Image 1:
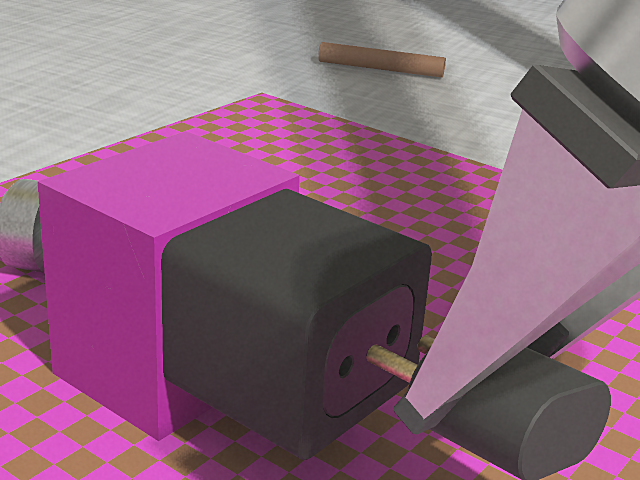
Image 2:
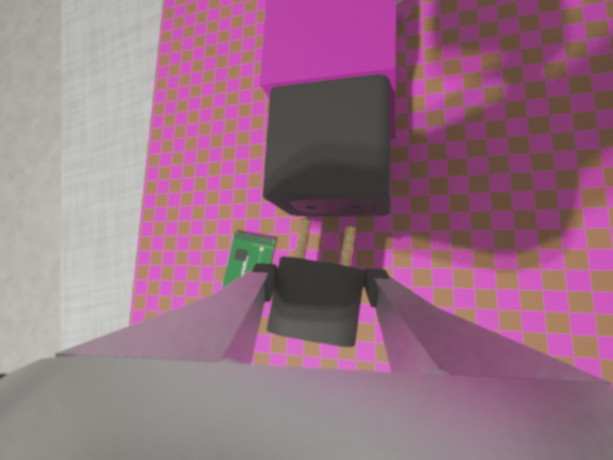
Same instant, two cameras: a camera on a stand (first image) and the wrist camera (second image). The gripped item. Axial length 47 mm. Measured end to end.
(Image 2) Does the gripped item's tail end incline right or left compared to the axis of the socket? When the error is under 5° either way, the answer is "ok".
Left
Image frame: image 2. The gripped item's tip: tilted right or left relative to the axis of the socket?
Right
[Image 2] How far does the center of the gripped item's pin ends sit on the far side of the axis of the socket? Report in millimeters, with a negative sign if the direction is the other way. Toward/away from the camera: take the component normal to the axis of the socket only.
-4.5
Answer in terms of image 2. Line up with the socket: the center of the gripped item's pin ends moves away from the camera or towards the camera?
Away
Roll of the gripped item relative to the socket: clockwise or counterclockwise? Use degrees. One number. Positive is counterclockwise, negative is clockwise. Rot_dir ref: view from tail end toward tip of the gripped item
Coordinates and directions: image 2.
-15
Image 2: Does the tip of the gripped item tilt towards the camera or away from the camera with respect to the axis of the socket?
Away
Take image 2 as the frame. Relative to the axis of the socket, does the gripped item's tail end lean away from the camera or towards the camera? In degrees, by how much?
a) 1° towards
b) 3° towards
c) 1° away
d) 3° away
b
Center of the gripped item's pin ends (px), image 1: (397, 347)
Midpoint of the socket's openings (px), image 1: (370, 350)
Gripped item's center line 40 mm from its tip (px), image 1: (541, 418)
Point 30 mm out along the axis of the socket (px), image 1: (476, 402)
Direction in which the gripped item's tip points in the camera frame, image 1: [-0.70, -0.30, 0.64]
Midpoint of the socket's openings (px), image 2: (332, 207)
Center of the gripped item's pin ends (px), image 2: (328, 222)
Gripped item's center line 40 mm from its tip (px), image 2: (313, 320)
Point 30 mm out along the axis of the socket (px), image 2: (329, 276)
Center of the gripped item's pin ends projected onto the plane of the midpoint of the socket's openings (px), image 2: (329, 204)
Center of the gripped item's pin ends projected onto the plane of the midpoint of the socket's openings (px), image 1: (371, 335)
